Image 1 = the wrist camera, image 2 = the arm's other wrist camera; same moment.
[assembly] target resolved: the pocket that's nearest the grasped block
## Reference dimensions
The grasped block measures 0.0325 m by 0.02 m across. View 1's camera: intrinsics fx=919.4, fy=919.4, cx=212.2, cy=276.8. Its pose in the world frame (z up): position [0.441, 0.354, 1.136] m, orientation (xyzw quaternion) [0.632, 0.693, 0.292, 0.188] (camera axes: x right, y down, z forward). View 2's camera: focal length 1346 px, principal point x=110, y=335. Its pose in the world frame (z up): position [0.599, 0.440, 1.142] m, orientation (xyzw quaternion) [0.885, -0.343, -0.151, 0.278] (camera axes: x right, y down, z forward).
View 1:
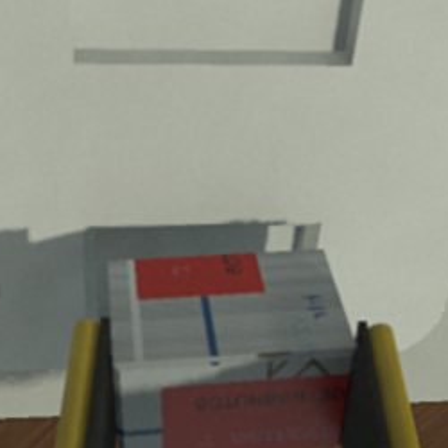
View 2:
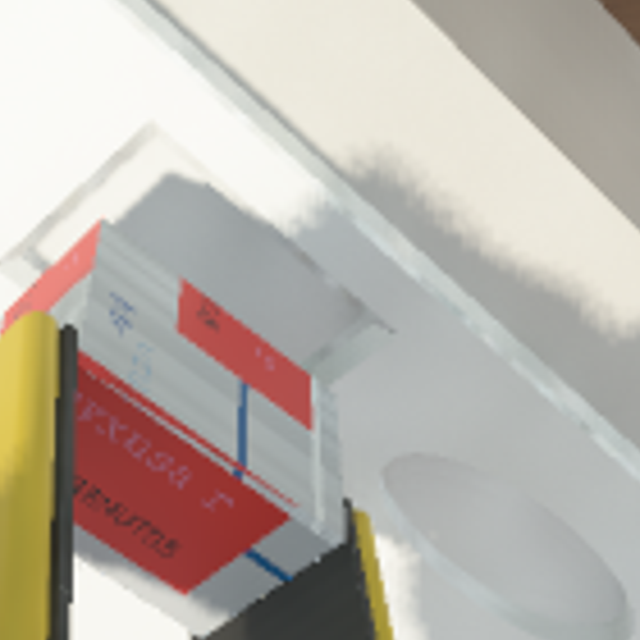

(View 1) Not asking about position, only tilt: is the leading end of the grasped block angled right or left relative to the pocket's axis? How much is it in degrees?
0.6 deg left
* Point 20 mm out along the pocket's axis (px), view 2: x=191, y=417
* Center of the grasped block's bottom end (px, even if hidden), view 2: x=160, y=360
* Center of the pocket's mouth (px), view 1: x=199, y=285
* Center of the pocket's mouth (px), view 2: x=196, y=300
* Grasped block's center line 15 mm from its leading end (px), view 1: x=227, y=369
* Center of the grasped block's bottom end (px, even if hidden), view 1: x=214, y=301

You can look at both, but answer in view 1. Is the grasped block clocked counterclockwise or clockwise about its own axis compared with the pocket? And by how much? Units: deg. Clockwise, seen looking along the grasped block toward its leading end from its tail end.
2.4 deg counterclockwise
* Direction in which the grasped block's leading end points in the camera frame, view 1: [-0.12, -0.63, 0.76]
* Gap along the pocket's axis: 8.5 mm

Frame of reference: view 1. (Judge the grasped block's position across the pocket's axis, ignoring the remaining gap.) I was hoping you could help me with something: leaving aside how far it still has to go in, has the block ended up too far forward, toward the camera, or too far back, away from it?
forward

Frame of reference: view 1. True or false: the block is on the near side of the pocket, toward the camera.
True

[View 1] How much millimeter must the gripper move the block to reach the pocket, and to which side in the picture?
2.0 mm to the left

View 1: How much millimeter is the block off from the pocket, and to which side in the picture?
2.0 mm to the right
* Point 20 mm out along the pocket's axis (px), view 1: x=212, y=371
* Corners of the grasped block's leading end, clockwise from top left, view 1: x=113, y=261, x=316, y=249, x=306, y=337, x=118, y=350
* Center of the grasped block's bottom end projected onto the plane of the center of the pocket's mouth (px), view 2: x=163, y=313
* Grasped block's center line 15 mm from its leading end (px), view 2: x=150, y=453
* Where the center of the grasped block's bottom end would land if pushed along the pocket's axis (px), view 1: x=209, y=267

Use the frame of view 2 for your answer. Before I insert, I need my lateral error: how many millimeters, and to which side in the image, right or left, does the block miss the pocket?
3.6 mm, left

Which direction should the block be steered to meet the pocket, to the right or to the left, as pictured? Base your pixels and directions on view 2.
It should be steered to the right.
